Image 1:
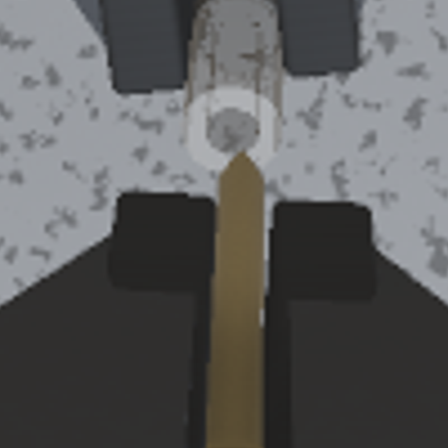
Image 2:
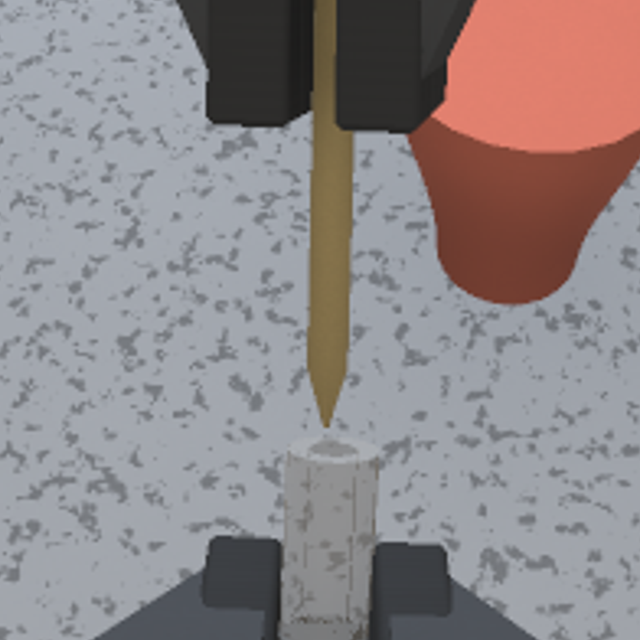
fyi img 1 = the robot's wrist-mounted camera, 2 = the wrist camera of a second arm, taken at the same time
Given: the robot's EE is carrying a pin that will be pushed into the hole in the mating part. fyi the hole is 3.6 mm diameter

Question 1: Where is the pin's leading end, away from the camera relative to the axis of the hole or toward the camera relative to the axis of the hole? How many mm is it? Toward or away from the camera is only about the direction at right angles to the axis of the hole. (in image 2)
Away, 1 mm
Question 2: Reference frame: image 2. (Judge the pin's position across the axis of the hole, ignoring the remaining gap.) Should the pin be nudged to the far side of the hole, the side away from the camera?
No
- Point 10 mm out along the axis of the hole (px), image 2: (339, 314)
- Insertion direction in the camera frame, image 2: [-0.04, 0.98, 0.18]
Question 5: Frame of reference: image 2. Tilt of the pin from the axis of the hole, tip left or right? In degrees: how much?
Right, 1 degree
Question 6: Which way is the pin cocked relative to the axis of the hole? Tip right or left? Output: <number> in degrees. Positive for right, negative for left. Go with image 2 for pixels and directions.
1
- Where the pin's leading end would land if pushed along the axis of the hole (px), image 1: (242, 141)
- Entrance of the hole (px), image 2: (333, 449)
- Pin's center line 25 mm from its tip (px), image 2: (334, 82)
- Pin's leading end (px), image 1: (242, 152)
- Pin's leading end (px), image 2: (326, 426)
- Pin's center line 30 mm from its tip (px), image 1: (234, 403)
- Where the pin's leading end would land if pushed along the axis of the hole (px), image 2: (325, 445)
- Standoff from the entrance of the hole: 1 mm
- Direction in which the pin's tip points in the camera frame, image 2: [-0.02, 0.97, 0.24]
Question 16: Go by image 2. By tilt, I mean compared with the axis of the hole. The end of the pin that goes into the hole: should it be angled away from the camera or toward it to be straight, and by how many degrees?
Toward the camera, 3°
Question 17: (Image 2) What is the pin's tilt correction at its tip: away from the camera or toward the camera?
The tip needs 3° toward the camera.
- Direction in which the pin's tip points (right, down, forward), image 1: [0.01, -0.34, 0.94]
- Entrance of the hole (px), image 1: (232, 131)
